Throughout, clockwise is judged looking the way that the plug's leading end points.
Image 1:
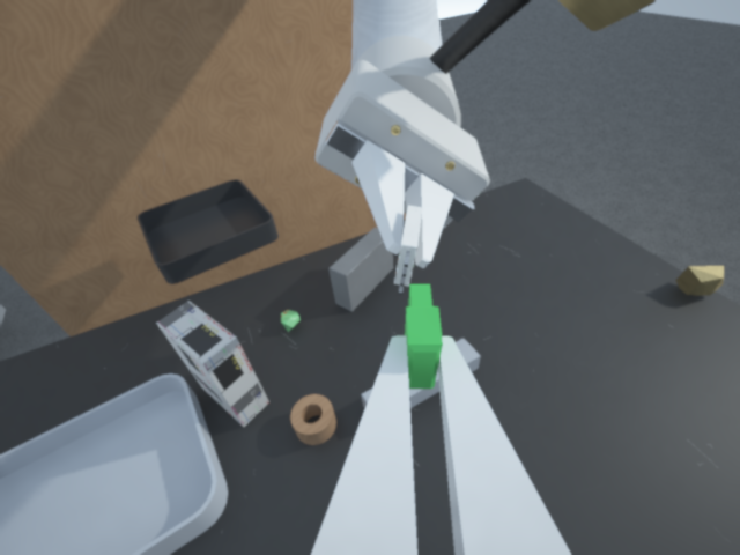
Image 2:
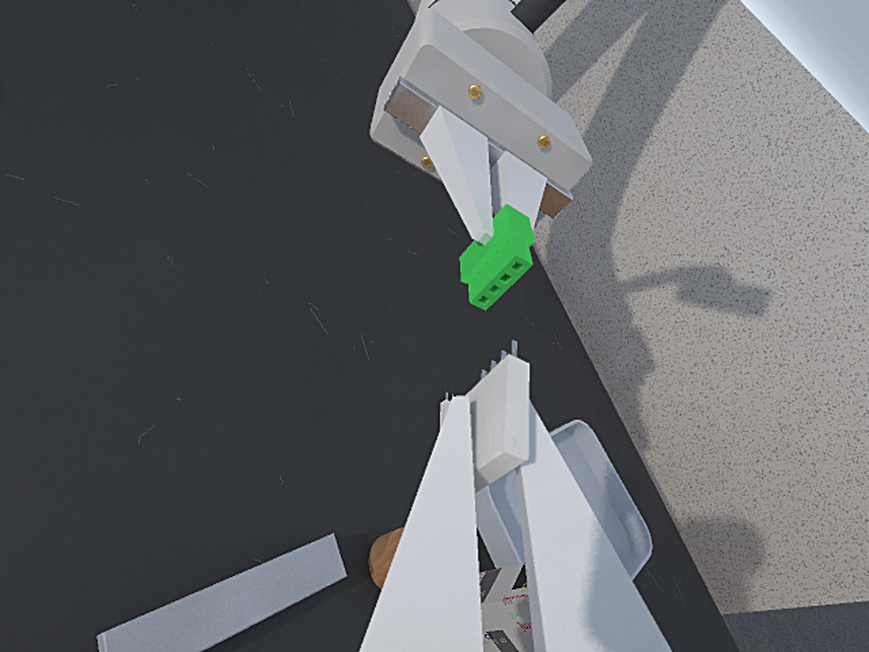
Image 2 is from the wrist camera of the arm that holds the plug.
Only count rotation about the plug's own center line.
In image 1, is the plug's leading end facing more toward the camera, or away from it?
toward
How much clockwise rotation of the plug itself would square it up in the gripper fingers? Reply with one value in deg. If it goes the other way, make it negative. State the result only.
-29
